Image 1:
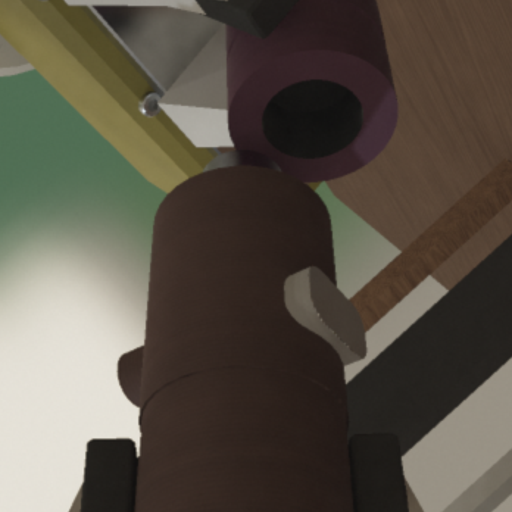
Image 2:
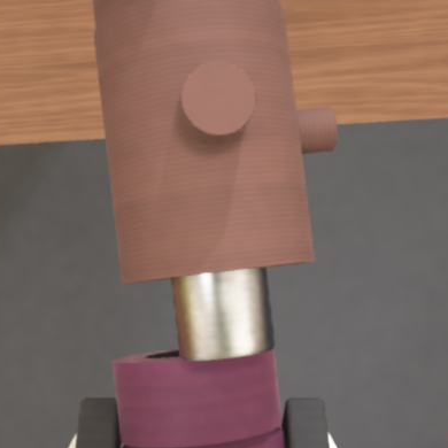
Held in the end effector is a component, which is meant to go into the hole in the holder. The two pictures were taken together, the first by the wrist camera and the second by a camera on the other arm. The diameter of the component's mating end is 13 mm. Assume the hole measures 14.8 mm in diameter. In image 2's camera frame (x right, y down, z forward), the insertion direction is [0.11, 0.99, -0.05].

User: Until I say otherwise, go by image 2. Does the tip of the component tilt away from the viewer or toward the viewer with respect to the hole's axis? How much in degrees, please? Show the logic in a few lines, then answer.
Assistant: Tip at (227, 353)
30 mm back along its center line: (201, 134)
If it were straight, that would be at (203, 134)
The difference has a component of 0.8 px toward the viewer
At about 1.57 px/mm, that's 0.8 / 1.57 = 0.5 mm
Its back end leans asin(0.5 / 30) = 1° that way, so its tip points away from the viewer
So: away, 1°

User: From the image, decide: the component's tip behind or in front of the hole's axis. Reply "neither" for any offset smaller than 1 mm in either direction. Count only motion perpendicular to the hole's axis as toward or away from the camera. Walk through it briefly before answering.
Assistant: Image 2: tip at (227, 353), hole at (192, 351)
Image 1: tip at (242, 179), hole at (312, 120)
Let g be the gap along the axis, d the offset away from image 2's camera, and s the offset to the right in image 2
s ≈ 5.0 mm
In image 2 it looks -0.8 mm out along the axis: 1.0 g + 0.07 d = -0.8
In image 1 it looks -11.7 mm across the axis (right is positive): 0.94 d + 0.35 s = -11.7
Solving: g = 0.2 mm, d = -14.3 mm
So: in front

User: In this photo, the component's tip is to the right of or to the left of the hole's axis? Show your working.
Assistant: Tip at (227, 353), hole at (192, 351)
Gap along the axis ≈ 0.3 mm
Pushed straight in, it lands at (228, 355)
Its miss has a component of 34.5 px to the right
Scale that way ≈ 6.92 px/mm
Offset = 34.5 / 6.92 = 5.0 mm
So: right
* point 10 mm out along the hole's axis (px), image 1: (317, 167)
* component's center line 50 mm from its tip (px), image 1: (243, 465)
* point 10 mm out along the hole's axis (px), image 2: (185, 287)
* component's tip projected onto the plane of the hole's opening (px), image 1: (241, 178)
